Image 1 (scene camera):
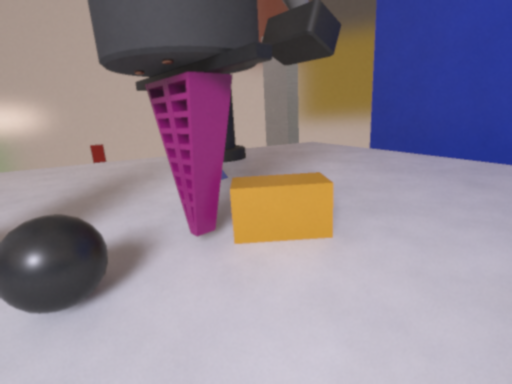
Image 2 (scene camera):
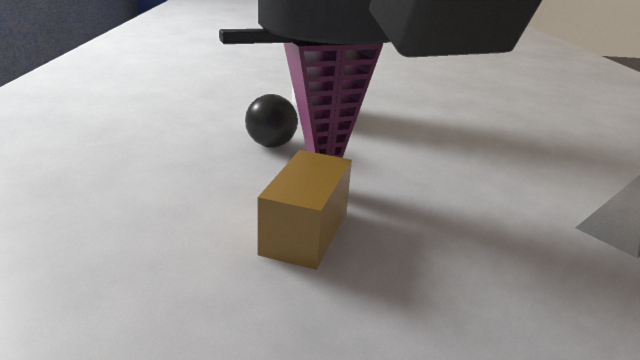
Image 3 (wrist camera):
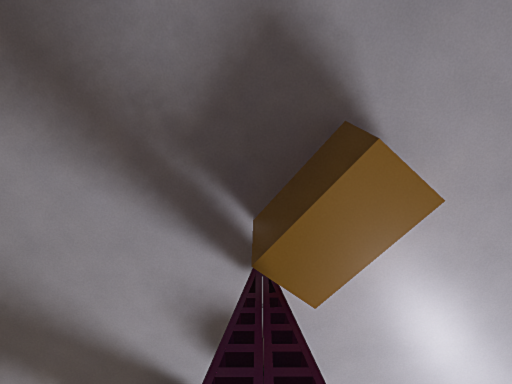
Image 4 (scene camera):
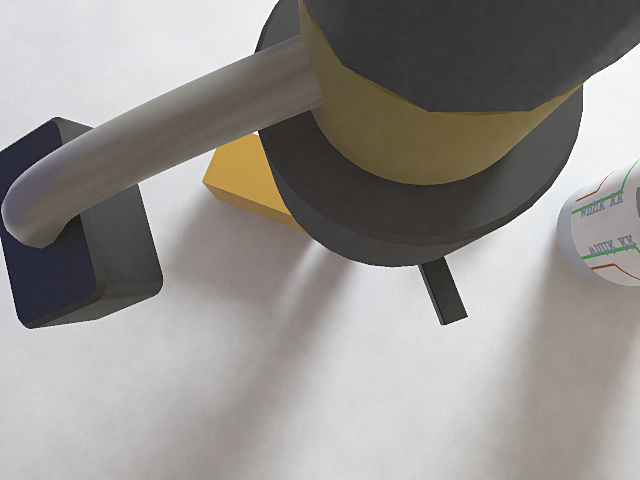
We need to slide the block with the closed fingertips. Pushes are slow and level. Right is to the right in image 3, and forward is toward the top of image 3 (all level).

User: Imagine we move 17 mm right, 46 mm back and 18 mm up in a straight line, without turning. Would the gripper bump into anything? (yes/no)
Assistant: no
